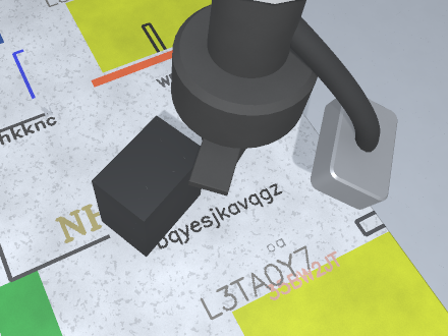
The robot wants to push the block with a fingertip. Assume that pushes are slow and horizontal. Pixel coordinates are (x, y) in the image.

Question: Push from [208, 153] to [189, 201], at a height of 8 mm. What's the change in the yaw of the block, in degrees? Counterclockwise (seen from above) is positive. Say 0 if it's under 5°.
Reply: -30
